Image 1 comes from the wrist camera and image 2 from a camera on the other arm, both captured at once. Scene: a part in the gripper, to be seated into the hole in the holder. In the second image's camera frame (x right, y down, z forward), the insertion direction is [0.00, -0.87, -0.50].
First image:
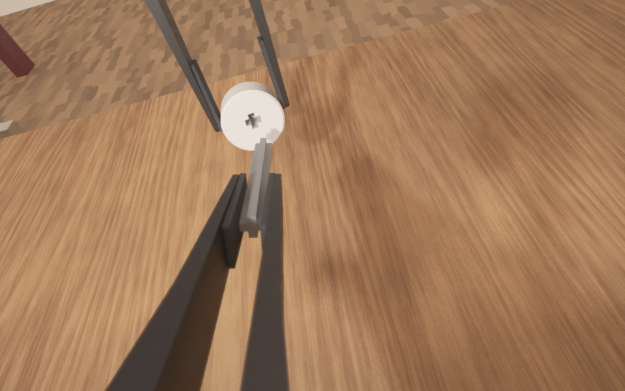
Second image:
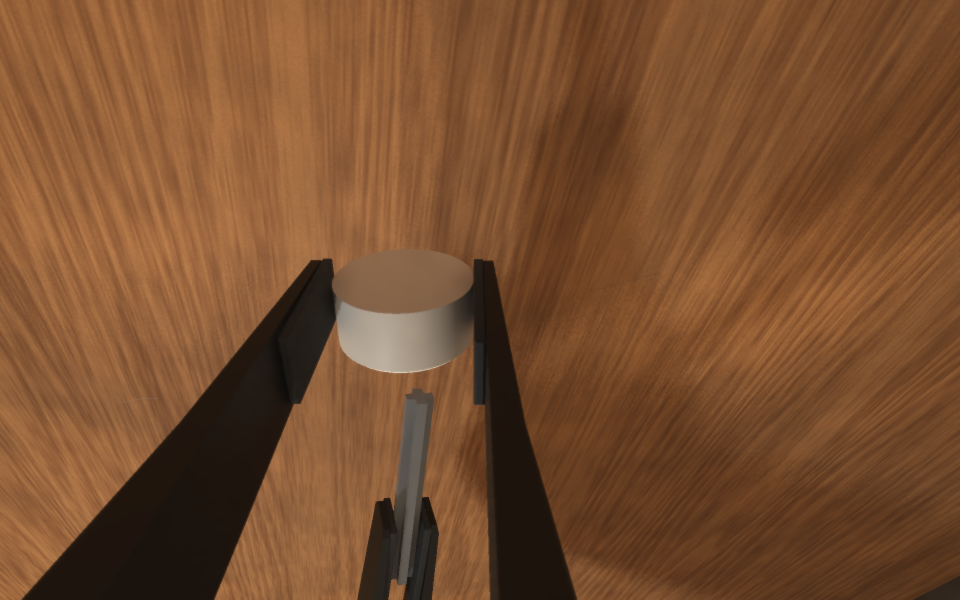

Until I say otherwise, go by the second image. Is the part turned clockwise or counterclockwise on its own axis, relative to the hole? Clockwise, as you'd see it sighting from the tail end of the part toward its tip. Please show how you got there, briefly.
Across its tip, its midline runs from x=405, y=396 to x=433, y=395
Matched to the hole, that would run from x=405, y=394 to x=433, y=397
So it's rolled about 14° clockwise
So: clockwise
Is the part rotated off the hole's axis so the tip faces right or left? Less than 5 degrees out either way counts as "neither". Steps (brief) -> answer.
Tip at x=419, y=396
50 mm back along its center line: x=405, y=525
If it were straight, that would be at x=425, y=513
The difference has a component of 21.1 px left
At about 3.07 px/mm, that's 21.1 / 3.07 = 6.9 mm
Its tail end leans asin(6.9 / 50) = 8° that way, so its tip points right
So: right
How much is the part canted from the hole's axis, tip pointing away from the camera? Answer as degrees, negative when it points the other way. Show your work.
Tip at x=419, y=396
50 mm back along its center line: x=405, y=525
If it were straight, that would be at x=425, y=513
The difference has a component of 11.3 px towards the camera
At about 2.53 px/mm, that's 11.3 / 2.53 = 4.5 mm
Its tail end leans asin(4.5 / 50) = 5° that way, so its tip points away from the camera
So: 5
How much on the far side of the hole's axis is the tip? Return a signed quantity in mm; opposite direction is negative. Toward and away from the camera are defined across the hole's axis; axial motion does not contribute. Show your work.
The second image: tip at x=419, y=396, hole at x=407, y=336
The first image: tip at x=263, y=145, hole at x=253, y=121
Let g be the gap along the axis, d the offset away from the second image's camera, and s the offset to the right in the second image
s ≈ 2.3 mm
In the second image it looks 17.2 mm out along the axis: 0.84 g - 0.54 d + 0.01 s = 17.2
In the first image it looks 12.5 mm out along the axis: 0.36 g + 0.93 d - 0.03 s = 12.5
Solving: g = 23.3 mm, d = 4.5 mm
So: 4.5
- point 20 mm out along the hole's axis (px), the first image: x=256, y=135
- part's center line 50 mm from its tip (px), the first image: x=257, y=194
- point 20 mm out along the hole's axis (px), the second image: x=411, y=397
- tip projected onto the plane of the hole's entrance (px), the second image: x=416, y=327
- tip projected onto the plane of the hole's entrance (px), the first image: x=259, y=127
